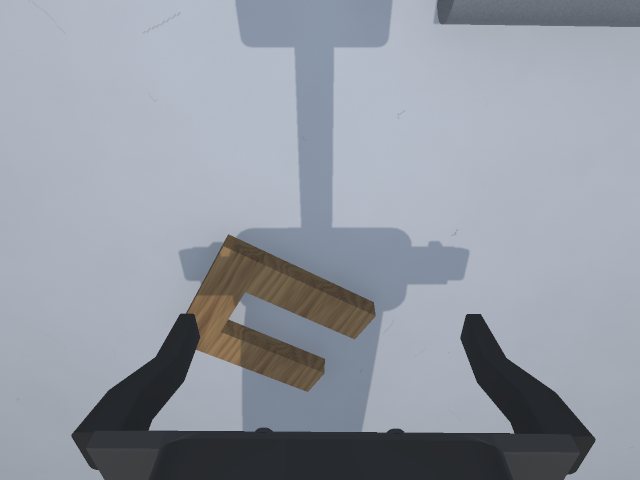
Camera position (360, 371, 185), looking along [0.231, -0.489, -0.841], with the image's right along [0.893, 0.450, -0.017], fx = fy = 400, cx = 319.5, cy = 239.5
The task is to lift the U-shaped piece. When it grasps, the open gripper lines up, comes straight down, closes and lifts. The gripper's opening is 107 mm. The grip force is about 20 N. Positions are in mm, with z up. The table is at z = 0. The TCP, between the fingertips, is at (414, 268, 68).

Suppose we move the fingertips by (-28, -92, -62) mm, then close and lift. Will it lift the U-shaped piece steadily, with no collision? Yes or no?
Yes

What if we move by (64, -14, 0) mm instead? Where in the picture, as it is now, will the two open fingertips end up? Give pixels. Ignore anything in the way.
(322, 392) and (557, 394)

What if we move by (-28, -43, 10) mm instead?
(97, 386) and (350, 387)

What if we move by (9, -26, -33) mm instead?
(216, 318) and (427, 318)

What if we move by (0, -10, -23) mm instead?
(204, 304) and (435, 304)
